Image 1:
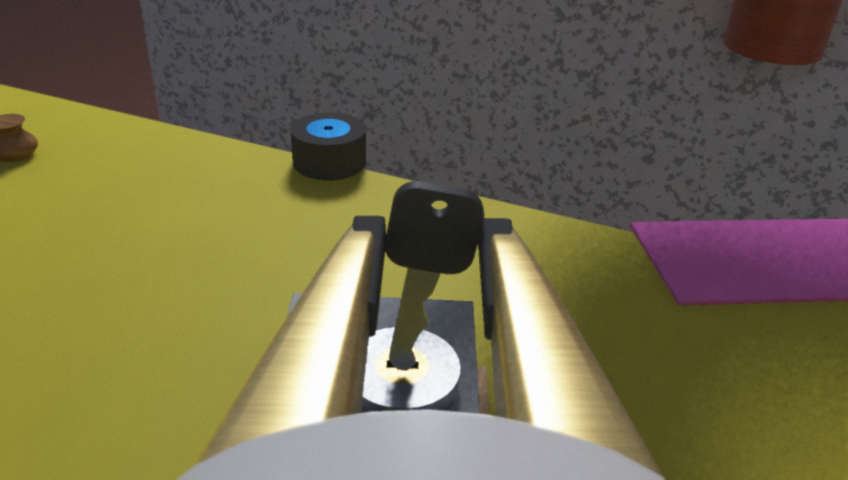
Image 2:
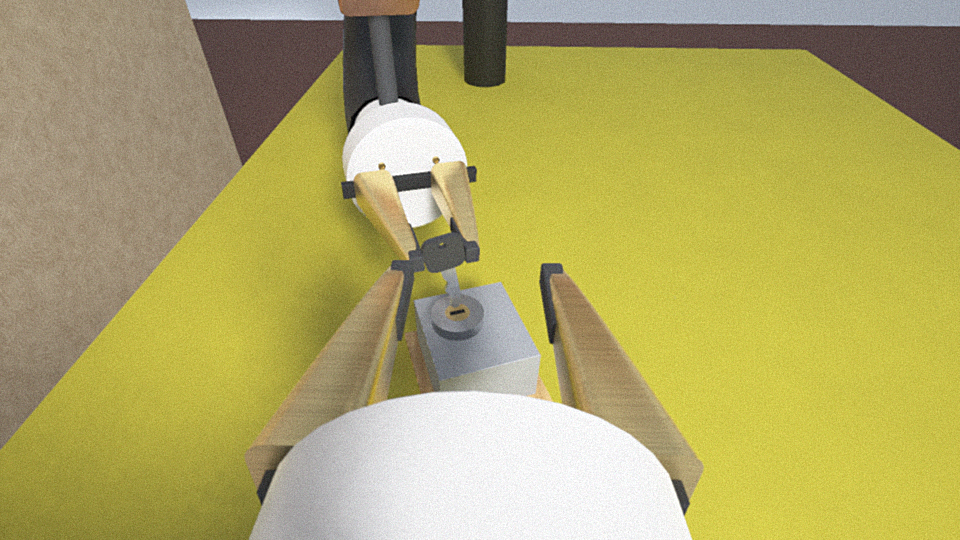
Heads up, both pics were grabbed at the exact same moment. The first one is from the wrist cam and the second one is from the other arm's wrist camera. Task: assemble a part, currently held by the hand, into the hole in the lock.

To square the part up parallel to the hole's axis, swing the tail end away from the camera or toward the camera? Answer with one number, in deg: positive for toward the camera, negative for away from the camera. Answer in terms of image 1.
+3

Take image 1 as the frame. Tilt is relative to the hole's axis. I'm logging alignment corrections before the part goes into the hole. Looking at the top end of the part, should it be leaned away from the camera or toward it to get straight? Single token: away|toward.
toward

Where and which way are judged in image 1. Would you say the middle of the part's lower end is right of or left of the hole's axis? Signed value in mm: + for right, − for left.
-0.1

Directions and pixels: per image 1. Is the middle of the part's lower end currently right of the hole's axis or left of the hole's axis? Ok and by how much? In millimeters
Left, 0.1 mm

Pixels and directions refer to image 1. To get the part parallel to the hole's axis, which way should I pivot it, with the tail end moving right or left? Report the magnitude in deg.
Left, 8°

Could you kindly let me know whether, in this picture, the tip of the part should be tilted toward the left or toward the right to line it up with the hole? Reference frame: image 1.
The tip should be tilted toward the right.

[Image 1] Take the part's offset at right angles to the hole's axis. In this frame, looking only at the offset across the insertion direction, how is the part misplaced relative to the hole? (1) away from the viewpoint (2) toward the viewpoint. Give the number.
2
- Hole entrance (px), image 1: (402, 364)
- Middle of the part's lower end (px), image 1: (402, 367)
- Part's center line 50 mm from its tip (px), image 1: (441, 196)
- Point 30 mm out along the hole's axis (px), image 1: (405, 272)
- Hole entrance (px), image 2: (457, 312)
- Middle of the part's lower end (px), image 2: (455, 305)
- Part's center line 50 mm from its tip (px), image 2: (440, 240)
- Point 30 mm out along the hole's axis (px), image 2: (456, 271)
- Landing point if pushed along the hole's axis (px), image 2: (455, 308)
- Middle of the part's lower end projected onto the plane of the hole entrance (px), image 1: (401, 373)

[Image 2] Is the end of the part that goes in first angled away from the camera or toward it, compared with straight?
away

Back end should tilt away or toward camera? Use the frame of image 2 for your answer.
away
